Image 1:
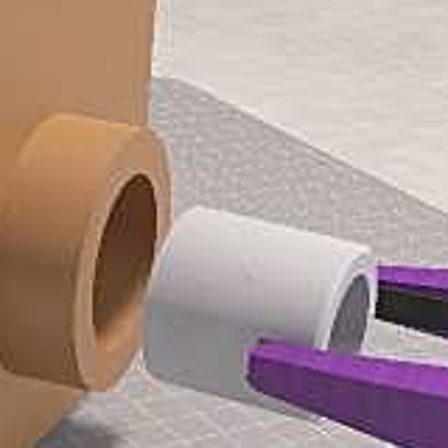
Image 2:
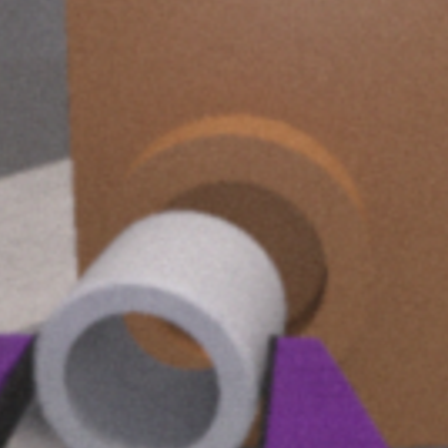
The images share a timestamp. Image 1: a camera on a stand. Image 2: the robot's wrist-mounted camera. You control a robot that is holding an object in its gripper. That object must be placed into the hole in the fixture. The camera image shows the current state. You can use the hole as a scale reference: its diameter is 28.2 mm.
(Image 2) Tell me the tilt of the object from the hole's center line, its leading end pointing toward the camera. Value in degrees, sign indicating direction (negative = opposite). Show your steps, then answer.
Leading end at (187, 306)
20 mm back along its center line: (154, 363)
If it were straight, that would be at (170, 363)
The difference has a component of 4.3 px away from the camera
At about 7.39 px/mm, that's 4.3 / 7.39 = 0.6 mm
Its rear end leans asin(0.6 / 20) = 2° that way, so its leading end points toward the camera
Answer: +2
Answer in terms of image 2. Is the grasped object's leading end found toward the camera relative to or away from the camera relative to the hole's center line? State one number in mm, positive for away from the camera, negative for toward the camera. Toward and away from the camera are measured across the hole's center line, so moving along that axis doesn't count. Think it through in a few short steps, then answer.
Image 2: leading end at (187, 306), hole at (231, 273)
Image 1: leading end at (181, 294), hole at (126, 262)
Let g be the gap along the axis, d the offset away from image 2's camera, and s the offset to the right in image 2
s ≈ -4.8 mm
In image 2 it looks 5.8 mm out along the axis: 0.33 g + 0.94 d + 0.04 s = 5.8
In image 1 it looks 9.1 mm out along the axis: 0.95 g + 0.04 d + 0.31 s = 9.1
Solving: g = 11.0 mm, d = 2.5 mm
Answer: +2.5
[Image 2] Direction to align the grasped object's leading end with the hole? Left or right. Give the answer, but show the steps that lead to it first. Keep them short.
Leading end at (187, 306), hole at (231, 273)
Gap along the axis ≈ 11.1 mm
Pushed straight in, it lands at (195, 280)
Its miss has a component of 32.9 px left
Scale that way ≈ 6.83 px/mm
Offset = 32.9 / 6.83 = 4.8 mm
Answer: Right
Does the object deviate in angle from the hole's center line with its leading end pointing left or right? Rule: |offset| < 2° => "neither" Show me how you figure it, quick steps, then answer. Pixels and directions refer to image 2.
Leading end at (187, 306)
20 mm back along its center line: (154, 363)
If it were straight, that would be at (170, 363)
The difference has a component of 16.0 px left
At about 8.17 px/mm, that's 16.0 / 8.17 = 2.0 mm
Its rear end leans asin(2.0 / 20) = 6° that way, so its leading end points right
Answer: Right
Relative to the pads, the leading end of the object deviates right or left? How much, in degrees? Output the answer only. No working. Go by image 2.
Right, 6°
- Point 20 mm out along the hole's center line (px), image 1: (248, 287)
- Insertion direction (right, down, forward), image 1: [-0.96, -0.21, 0.19]
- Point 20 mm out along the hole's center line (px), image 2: (220, 323)
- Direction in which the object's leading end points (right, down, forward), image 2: [0.10, -0.20, 0.98]
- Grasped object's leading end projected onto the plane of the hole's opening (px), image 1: (113, 280)
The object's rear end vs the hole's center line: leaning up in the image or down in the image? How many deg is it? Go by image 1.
Down, 2°
